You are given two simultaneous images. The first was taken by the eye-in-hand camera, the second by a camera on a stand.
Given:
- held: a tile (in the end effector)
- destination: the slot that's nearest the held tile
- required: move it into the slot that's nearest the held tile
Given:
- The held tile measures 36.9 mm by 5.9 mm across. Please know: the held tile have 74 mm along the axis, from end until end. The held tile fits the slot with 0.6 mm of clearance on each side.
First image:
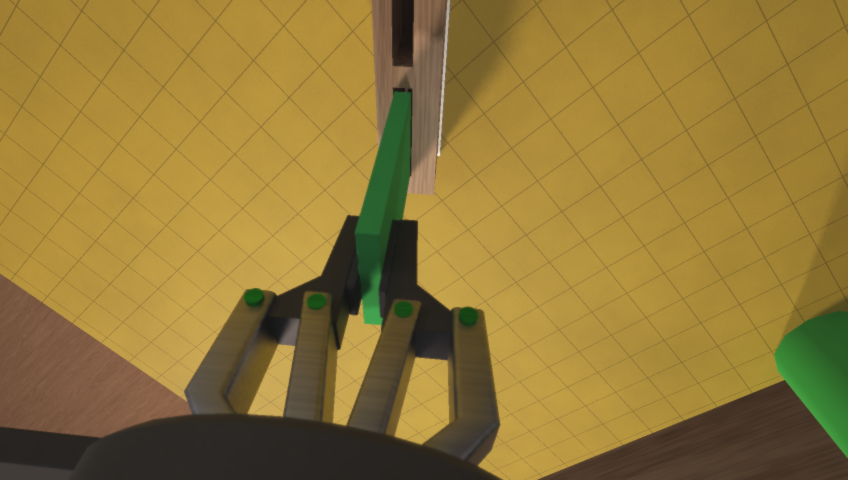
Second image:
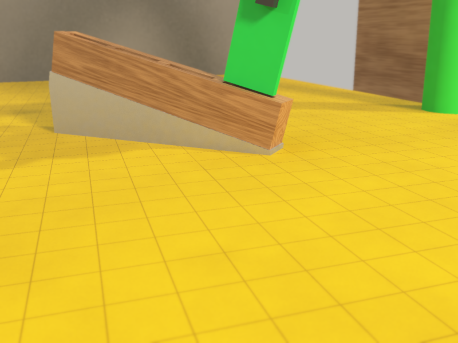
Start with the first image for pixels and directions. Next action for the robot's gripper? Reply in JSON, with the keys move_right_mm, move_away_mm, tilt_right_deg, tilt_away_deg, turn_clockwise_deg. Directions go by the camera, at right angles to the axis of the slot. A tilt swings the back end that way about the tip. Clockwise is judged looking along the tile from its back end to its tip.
{"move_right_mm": -0.2, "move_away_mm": -0.1, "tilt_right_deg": 0, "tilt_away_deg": 0, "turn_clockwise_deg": 0}

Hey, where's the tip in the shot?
(402,137)

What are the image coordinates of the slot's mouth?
(402,135)

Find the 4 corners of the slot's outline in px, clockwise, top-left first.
(392,87), (412,88), (411,176), (394,175)

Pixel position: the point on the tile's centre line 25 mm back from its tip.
(394,175)

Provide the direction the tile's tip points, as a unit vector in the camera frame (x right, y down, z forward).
[0.10, -0.69, 0.72]

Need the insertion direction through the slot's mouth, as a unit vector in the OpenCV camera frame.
[0.09, -0.69, 0.72]

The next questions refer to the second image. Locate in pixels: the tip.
(249,87)

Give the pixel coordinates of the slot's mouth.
(248,89)

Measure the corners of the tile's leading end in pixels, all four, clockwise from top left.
(223,80), (227,79), (275,95), (272,96)

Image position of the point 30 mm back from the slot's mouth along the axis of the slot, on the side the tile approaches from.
(258,44)

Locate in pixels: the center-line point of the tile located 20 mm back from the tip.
(256,57)

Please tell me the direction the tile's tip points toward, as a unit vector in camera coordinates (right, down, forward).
[-0.21, 0.90, 0.38]

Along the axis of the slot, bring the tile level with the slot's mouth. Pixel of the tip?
(248,89)

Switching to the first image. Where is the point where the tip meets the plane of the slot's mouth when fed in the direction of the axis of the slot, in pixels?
(403,135)
